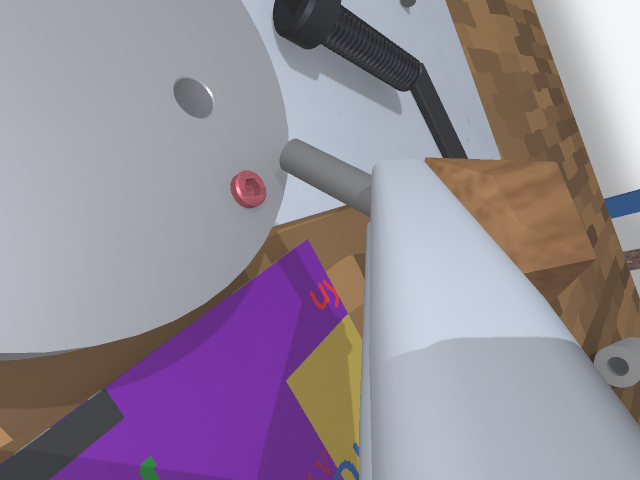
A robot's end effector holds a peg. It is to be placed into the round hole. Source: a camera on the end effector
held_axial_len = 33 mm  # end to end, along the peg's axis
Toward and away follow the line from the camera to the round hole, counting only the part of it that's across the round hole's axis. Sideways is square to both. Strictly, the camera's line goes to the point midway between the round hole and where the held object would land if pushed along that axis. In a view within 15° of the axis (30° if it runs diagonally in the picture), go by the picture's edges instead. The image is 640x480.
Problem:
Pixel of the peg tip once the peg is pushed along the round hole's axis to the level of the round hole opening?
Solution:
[278, 162]
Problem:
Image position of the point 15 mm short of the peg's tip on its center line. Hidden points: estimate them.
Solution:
[353, 187]
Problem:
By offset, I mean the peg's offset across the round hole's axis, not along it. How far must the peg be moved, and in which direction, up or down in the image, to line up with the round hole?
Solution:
18.0 mm up
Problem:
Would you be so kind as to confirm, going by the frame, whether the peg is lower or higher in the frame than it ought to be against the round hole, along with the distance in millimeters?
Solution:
Lower, 18.0 mm
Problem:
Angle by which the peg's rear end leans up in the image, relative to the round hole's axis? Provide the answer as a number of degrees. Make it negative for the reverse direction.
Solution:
-41
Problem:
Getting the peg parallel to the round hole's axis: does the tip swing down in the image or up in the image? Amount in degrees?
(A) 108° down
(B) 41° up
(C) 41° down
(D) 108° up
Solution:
C
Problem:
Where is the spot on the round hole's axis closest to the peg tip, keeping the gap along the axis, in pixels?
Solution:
[206, 85]
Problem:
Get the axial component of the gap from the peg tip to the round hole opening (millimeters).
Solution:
4.0 mm
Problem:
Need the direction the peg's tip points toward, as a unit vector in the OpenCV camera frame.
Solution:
[-0.77, -0.47, 0.43]
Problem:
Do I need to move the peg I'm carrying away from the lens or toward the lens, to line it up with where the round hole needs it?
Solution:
I need to move it toward the lens.
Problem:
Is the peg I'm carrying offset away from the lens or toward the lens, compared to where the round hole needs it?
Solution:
It's offset away from the lens.
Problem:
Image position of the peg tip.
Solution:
[291, 155]
